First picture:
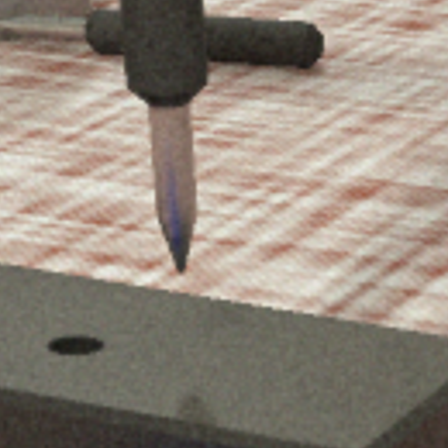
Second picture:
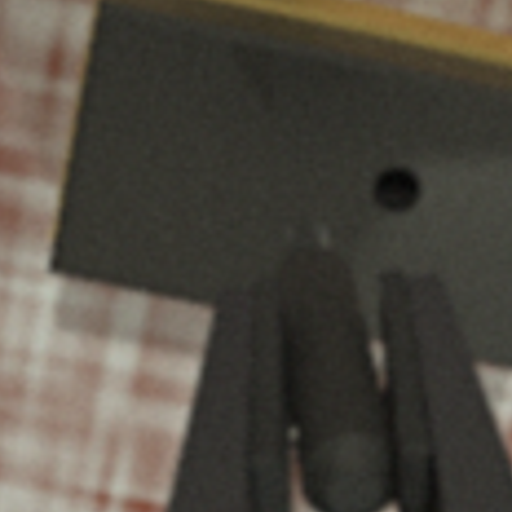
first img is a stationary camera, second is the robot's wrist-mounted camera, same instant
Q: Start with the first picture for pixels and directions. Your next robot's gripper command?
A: Tilt the held workpiece's tail end 3° right, pivoting on its tip. Shift the held workpiece 11.0 mm left and 3.6 mm away from the camera. Then guide it straight in.

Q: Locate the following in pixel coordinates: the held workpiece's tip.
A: [181, 273]

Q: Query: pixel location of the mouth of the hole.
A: [75, 345]

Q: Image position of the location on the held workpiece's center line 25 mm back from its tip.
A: [163, 32]

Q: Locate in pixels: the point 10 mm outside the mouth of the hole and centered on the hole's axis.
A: [72, 253]

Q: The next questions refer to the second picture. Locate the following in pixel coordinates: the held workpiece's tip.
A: [302, 214]

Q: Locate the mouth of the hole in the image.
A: [397, 190]

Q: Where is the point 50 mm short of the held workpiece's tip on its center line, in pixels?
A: [341, 426]

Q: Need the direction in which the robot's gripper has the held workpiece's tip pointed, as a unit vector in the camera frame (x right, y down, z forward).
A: [-0.04, -0.39, 0.92]

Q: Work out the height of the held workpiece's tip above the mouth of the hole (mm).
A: 8.9 mm

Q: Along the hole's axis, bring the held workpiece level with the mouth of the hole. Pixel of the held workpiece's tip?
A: [301, 187]

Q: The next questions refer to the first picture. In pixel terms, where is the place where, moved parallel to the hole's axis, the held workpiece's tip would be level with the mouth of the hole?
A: [182, 355]

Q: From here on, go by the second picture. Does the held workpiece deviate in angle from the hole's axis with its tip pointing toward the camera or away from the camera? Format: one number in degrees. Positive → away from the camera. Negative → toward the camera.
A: 0
